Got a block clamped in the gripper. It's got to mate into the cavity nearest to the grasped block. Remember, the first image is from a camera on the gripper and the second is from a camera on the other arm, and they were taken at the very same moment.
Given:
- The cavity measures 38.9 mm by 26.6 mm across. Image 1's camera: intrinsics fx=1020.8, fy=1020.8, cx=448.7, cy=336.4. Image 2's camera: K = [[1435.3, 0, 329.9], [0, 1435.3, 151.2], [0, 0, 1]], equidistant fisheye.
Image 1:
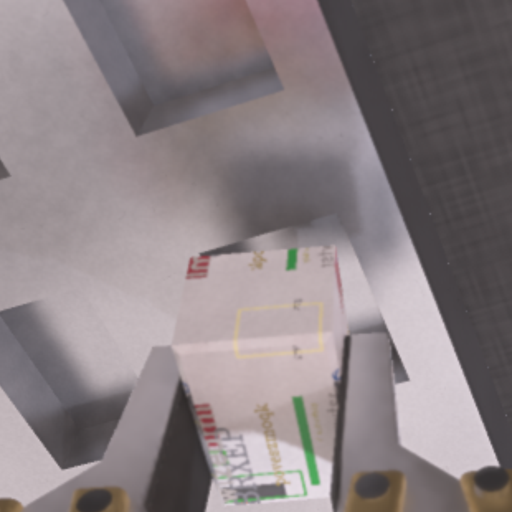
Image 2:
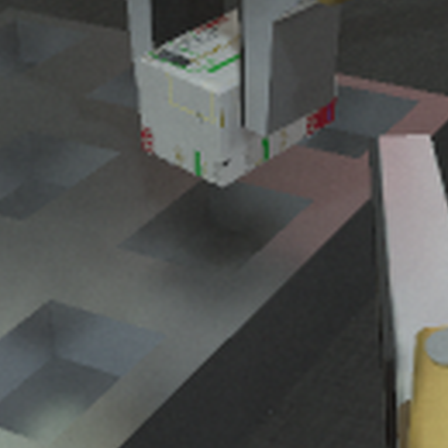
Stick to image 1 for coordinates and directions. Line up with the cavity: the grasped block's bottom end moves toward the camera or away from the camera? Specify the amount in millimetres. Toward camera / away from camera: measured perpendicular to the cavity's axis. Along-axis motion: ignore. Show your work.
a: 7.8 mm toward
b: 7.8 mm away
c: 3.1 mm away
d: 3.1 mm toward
Image 1: leading end at [281, 331], cavity at [309, 319]
Image 2: leading end at [240, 137], cavity at [217, 222]
Let g be the gap along the axis, d the offset away from image 1's camera, and s the offset to the right in image 1
s ≈ -4.4 mm
In image 1 it looks 2.9 mm out along the axis: 0.58 g + 0.82 d + 0.02 s = 2.9
In image 2 it looks 17.9 mm out along the axis: 0.88 g - 0.23 d - 0.41 s = 17.9
Solving: g = 16.2 mm, d = -7.8 mm
Final answer: b
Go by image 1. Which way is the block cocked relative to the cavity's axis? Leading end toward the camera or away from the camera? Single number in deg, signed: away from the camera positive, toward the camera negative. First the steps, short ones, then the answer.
If it were straight, the block would be seen about 36° from end-on
It's seen about 41° from end-on
Its tail end leans 41 - 36 = 5° away from the camera, so its leading end points toward the camera
Final answer: -5
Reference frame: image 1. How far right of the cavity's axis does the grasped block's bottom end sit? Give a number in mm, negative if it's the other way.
-4.4
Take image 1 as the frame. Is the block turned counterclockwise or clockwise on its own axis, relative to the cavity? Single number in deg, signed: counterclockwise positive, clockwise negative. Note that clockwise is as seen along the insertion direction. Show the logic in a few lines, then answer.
Across its leading end, its midline runs from [219, 337] to [343, 326]
Matched to the cavity, that would run from [224, 348] to [339, 315]
So it's rolled about 14° clockwise
Final answer: -14
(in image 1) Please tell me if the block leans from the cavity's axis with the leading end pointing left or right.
left
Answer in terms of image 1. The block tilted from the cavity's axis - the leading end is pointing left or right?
left
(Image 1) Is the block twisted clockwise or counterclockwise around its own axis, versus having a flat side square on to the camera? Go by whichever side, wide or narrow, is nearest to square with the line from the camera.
counterclockwise
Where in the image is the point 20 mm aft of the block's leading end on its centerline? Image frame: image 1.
[273, 416]
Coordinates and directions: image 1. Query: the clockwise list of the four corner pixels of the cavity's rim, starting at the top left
[198, 253], [337, 212], [410, 380], [284, 413]
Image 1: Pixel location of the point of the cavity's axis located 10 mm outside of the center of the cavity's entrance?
[303, 351]
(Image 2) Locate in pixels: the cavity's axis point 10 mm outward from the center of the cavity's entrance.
[217, 180]
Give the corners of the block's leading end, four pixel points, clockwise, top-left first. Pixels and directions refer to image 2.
[149, 152], [256, 93], [328, 123], [222, 187]
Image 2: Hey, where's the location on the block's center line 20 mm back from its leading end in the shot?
[238, 53]
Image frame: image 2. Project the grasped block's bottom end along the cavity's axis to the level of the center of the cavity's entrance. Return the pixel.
[240, 206]
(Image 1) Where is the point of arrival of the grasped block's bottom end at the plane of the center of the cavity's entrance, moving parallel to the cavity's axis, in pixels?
[292, 280]
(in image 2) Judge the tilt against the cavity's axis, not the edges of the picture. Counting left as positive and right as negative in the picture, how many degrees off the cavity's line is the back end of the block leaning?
2°
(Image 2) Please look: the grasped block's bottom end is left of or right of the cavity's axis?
right
